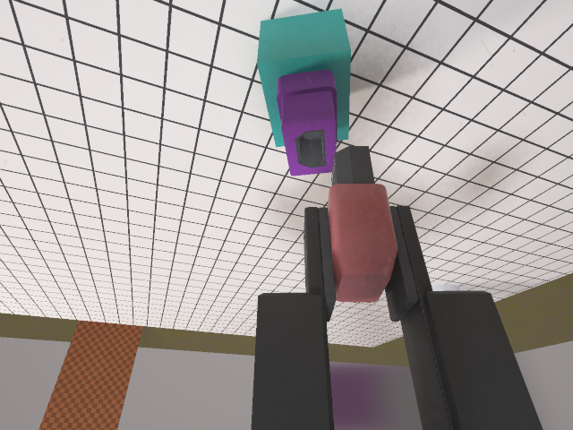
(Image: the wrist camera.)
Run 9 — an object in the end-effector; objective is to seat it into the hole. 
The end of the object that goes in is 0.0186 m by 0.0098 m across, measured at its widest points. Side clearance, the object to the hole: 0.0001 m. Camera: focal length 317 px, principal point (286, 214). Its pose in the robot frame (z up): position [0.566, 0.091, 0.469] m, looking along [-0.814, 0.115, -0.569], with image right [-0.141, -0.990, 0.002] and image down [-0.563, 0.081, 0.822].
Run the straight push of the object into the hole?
Not yet. Turn the object 7° counterclockwise, as seen from its back end. Shift the object 12.7 mm left and 15.8 mm away from the camera. Then guide it straight in.

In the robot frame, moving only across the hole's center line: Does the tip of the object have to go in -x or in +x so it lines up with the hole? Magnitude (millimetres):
-x, 16.2 mm

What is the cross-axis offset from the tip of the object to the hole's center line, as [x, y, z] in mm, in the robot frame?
[-16.2, 12.1, 0.0]

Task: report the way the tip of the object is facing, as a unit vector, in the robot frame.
[-0.03, -0.03, -1.00]
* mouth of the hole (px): (310, 150)
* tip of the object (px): (347, 167)
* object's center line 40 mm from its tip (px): (360, 283)
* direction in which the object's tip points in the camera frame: [0.04, -0.81, 0.59]
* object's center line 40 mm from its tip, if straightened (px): (365, 284)
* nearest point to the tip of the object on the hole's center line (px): (314, 200)
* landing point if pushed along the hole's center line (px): (340, 115)
